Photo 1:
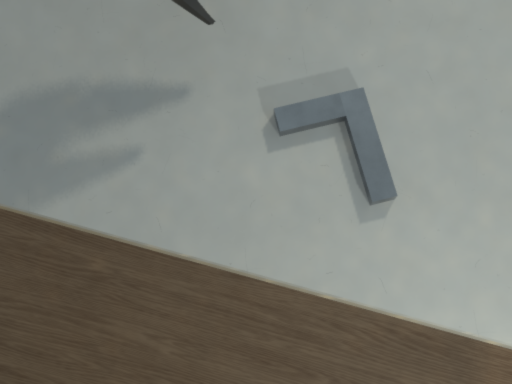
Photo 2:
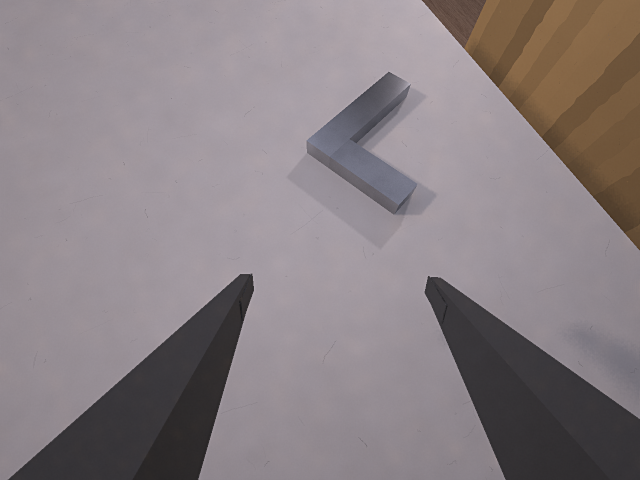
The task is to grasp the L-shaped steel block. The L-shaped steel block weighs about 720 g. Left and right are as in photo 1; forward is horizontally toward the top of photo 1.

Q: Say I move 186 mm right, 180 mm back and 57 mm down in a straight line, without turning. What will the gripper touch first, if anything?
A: Nothing
